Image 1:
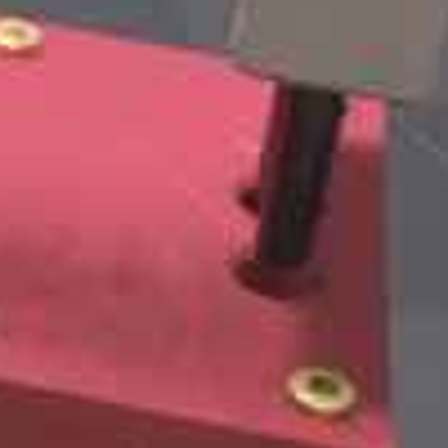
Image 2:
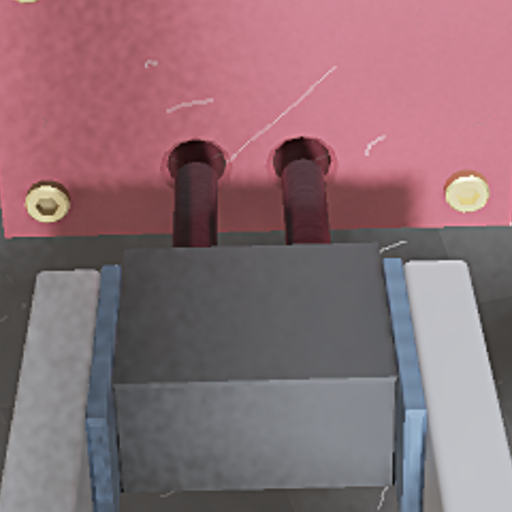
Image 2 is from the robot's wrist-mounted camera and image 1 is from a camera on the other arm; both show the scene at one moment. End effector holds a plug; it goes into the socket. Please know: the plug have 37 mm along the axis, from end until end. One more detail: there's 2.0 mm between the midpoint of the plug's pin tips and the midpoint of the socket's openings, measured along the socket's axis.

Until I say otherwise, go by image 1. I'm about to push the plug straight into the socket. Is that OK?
Yes. It's lined up and straight, so slide it straight in.
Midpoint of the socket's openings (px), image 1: (277, 235)
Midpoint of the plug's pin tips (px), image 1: (282, 216)
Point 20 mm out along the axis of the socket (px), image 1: (323, 29)
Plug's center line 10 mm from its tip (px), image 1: (305, 114)
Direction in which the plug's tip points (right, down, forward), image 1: [-0.09, 0.90, 0.42]
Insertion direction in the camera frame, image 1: [-0.09, 0.90, 0.42]
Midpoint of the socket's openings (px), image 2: (249, 166)
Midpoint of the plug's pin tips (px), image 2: (249, 177)
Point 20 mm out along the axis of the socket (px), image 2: (252, 289)
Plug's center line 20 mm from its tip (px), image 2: (252, 303)
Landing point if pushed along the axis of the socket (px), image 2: (249, 166)
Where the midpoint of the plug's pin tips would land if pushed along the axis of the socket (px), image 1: (278, 235)
